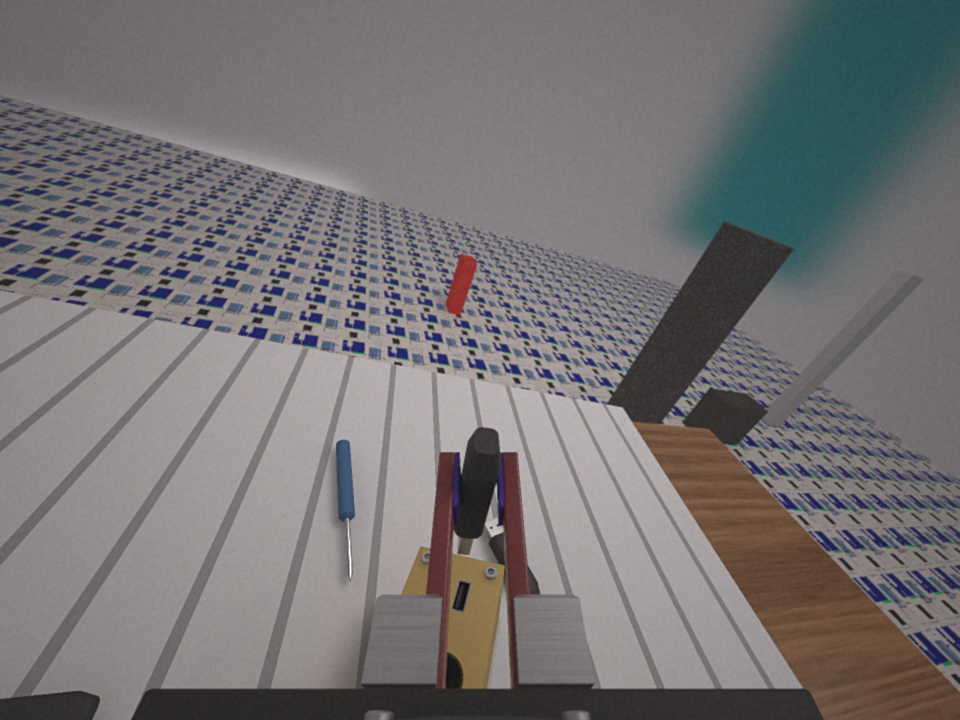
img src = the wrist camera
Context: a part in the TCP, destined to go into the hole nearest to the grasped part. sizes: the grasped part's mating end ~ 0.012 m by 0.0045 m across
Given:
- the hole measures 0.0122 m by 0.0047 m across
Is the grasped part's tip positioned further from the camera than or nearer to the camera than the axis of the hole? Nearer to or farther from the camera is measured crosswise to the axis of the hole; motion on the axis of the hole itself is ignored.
nearer

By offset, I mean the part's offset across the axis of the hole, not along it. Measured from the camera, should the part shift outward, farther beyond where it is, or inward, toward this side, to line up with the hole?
Outward

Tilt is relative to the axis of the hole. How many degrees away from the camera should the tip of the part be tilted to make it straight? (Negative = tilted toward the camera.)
-6°

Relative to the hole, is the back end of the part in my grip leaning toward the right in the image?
Yes

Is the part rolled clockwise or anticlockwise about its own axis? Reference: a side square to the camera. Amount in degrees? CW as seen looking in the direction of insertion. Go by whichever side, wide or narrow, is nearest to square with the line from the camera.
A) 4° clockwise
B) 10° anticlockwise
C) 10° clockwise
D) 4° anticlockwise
B

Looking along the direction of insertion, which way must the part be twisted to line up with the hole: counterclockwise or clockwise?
clockwise

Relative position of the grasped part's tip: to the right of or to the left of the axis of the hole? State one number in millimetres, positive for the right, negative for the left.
0.5
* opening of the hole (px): (461, 595)
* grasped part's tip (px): (464, 539)
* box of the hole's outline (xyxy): [452, 580, 470, 611]
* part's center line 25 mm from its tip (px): (473, 497)
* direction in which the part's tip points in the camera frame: [-0.15, 0.82, 0.56]
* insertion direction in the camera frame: [-0.04, 0.88, 0.48]
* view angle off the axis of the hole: 30°
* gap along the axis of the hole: 43.8 mm
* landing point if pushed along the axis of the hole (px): (462, 607)
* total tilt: 9°
